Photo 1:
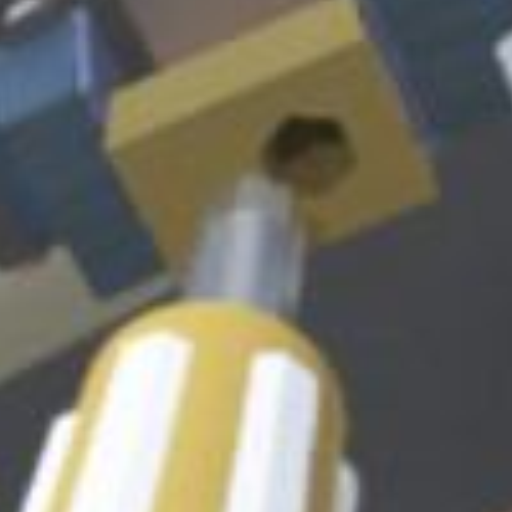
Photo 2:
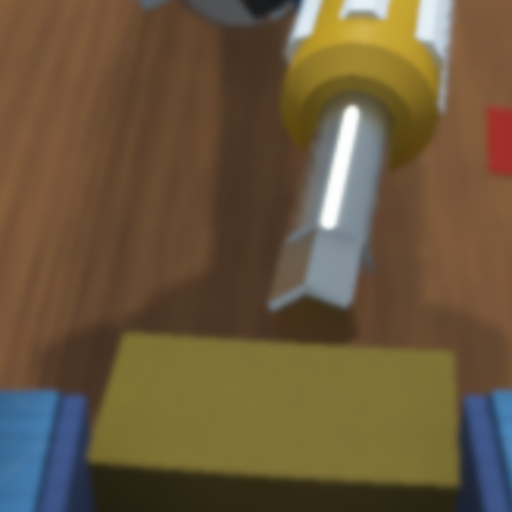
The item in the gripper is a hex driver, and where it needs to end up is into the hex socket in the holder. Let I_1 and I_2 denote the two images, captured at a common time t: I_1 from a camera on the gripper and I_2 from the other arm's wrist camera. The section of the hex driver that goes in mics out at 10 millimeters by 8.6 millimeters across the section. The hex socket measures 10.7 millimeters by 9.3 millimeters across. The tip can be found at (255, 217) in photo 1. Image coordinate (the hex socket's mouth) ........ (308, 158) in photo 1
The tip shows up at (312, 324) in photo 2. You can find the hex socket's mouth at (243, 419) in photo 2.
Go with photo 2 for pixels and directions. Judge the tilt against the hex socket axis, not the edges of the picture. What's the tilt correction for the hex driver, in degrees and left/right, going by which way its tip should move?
4° right

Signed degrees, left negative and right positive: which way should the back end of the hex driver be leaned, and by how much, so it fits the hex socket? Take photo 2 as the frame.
-4°

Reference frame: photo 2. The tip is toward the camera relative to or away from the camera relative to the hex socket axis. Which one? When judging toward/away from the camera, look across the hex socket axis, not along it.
toward

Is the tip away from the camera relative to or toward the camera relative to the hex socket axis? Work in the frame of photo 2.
toward

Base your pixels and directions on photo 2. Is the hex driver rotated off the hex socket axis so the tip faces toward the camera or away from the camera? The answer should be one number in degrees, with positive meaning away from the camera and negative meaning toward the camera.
5

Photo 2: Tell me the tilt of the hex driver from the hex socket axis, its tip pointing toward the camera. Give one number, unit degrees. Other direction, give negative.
-5

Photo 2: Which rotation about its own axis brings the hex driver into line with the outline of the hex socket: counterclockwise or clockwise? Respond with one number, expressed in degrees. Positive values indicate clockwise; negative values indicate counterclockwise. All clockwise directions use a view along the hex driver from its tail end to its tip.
-11

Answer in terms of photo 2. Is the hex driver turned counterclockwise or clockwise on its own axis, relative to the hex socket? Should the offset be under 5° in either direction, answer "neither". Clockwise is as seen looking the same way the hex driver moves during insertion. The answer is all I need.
clockwise
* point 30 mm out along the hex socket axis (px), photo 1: (325, 290)
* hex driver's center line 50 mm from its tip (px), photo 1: (199, 484)
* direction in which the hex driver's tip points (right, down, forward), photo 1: [0.13, -0.53, 0.84]
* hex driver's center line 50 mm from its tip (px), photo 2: (366, 74)
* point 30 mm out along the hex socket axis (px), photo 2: (273, 237)
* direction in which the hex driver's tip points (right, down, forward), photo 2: [-0.17, 0.61, -0.77]
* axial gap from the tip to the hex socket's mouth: 12.7 mm
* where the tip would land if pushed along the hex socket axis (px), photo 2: (304, 411)
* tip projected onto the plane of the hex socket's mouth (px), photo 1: (252, 166)
